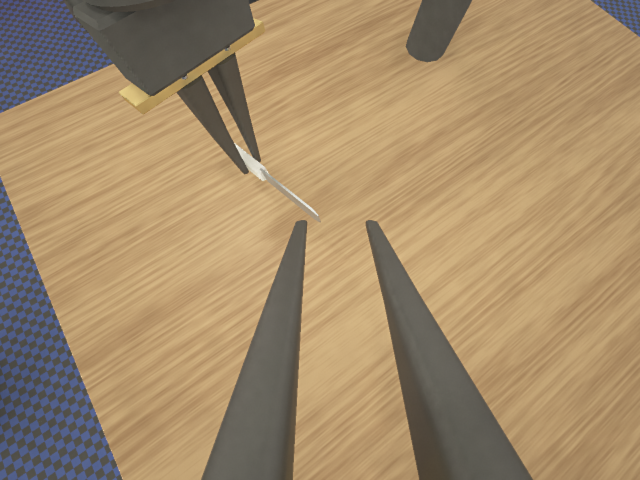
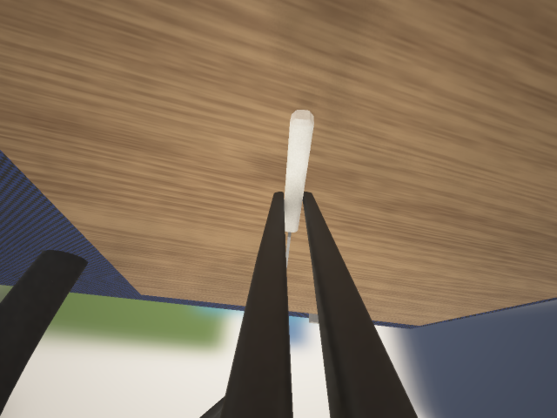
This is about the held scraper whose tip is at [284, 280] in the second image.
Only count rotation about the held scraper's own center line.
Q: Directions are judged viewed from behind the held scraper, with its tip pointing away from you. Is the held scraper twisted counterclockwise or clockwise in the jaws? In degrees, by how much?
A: 7° clockwise

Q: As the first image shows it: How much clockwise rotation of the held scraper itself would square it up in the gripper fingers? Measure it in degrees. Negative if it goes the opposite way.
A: 7

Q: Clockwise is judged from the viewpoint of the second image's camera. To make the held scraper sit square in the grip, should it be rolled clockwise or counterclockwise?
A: Counterclockwise

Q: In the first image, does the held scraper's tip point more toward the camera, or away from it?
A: Toward
